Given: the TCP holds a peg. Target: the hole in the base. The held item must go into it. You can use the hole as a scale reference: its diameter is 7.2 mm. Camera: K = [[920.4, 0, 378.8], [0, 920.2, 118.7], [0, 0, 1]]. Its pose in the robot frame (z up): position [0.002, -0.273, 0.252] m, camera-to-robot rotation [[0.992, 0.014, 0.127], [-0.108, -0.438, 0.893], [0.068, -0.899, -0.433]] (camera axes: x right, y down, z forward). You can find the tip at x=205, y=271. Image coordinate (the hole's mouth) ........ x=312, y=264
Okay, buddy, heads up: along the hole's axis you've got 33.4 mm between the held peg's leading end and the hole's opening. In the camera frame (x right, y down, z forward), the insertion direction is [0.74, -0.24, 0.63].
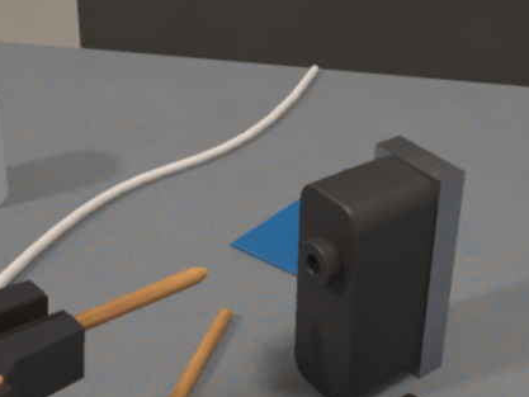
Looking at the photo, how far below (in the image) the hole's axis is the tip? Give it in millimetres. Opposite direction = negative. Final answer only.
-12.1
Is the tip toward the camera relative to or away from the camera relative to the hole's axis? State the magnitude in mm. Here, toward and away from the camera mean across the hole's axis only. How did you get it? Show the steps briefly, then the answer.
Tip at x=205, y=271, hole at x=312, y=264
Gap along the axis ≈ 33.4 mm
Pushed straight in, it lands at x=284, y=239
Its miss has a component of 16.5 px away from the camera
Scale that way ≈ 1.47 px/mm
Offset = 16.5 / 1.47 = 11.2 mm
Answer: away, 11.2 mm
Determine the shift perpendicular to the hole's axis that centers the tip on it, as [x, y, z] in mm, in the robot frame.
[9.6, -13.3, -1.8]
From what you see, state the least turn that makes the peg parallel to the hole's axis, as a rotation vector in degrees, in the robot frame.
[-4, 5, 7]
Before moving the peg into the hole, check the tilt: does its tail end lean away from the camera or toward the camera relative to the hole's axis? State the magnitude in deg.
away, 10 degrees
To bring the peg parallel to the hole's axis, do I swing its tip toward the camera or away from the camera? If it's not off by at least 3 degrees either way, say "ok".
away
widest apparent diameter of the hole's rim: 21 px
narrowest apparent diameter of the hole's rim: 11 px
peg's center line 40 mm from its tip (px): x=89, y=319
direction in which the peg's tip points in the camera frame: [0.82, -0.30, 0.49]
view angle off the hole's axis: 58 degrees
